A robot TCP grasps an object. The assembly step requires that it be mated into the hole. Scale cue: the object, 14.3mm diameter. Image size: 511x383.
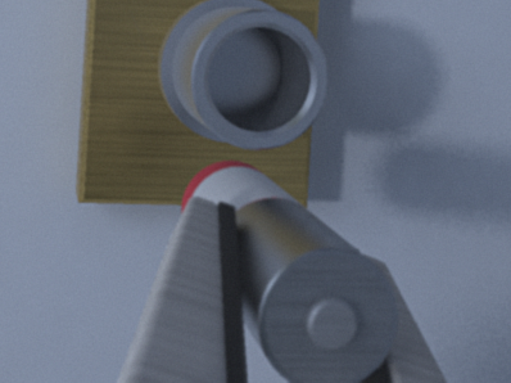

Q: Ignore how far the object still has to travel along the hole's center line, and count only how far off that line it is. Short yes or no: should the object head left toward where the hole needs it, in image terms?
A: No

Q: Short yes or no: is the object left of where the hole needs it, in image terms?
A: Yes

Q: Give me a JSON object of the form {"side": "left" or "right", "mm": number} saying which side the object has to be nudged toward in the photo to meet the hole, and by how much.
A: {"side": "right", "mm": 7.8}

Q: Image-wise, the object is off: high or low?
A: Low

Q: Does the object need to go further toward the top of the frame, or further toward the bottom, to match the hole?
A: Further toward the top
